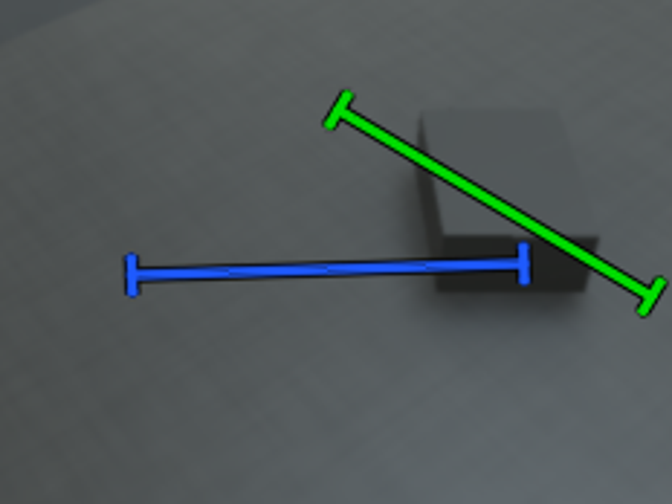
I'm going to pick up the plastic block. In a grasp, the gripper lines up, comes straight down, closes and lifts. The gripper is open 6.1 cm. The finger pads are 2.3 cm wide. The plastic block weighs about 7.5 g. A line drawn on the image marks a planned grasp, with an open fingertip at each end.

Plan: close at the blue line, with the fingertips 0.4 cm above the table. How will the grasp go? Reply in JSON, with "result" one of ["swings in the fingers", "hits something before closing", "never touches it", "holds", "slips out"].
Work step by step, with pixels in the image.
Open fingertips: (132, 275) and (523, 263)
Way in: a finger hits the plastic block at (596, 226).
Answer: {"result": "hits something before closing"}
